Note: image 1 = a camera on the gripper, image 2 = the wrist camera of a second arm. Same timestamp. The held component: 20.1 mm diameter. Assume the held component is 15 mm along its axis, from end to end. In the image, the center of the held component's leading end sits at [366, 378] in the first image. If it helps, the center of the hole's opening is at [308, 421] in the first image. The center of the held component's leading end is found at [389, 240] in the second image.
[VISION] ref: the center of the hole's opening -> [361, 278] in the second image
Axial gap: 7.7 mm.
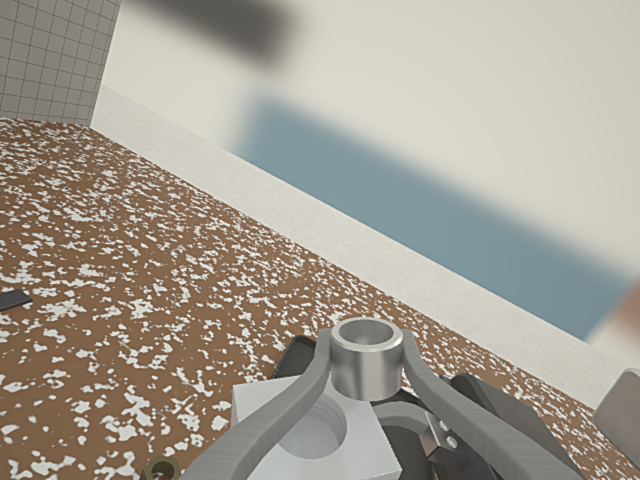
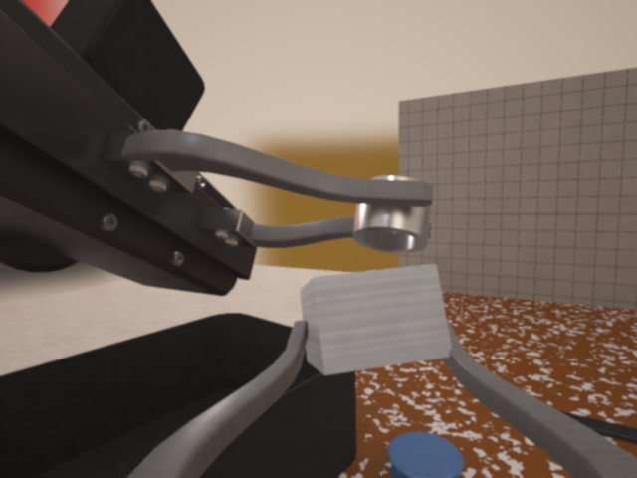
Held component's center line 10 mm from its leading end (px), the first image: [365, 347]
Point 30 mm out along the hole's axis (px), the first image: [325, 338]
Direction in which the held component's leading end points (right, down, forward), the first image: [0.03, 0.97, 0.23]
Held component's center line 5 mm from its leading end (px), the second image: [391, 223]
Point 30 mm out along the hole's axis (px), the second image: [348, 186]
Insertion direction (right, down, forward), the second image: [0.12, 0.97, -0.20]
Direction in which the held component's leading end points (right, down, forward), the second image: [-0.17, 0.93, -0.32]
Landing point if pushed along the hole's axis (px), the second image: [393, 268]
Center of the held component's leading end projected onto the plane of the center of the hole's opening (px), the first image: [360, 397]
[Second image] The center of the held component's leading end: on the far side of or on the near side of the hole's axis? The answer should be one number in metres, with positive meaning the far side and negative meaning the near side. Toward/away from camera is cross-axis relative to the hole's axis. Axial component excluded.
-0.0152
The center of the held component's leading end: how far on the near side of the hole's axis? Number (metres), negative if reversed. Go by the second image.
0.0152
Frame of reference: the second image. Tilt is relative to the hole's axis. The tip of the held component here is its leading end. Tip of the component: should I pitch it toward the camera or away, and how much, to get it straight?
Away, 9.9°
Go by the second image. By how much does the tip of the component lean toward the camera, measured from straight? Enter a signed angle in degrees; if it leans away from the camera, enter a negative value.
9.9°
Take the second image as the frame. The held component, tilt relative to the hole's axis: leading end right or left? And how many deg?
Left, 15.3 deg
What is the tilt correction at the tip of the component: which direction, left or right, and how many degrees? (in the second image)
Right, 15.3°
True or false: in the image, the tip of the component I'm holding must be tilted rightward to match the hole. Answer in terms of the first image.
False
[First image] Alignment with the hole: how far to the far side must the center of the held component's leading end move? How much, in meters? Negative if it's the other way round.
-0.0129
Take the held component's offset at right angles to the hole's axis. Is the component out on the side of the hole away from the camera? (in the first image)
Yes
